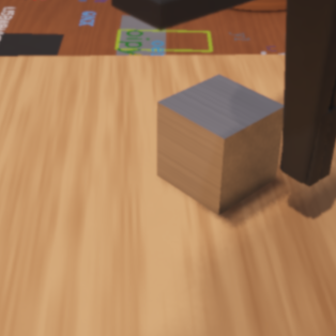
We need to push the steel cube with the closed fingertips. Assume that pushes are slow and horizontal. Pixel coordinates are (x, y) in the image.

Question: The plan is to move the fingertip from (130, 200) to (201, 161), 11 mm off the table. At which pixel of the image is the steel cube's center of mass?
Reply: (218, 141)

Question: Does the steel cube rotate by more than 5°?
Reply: No
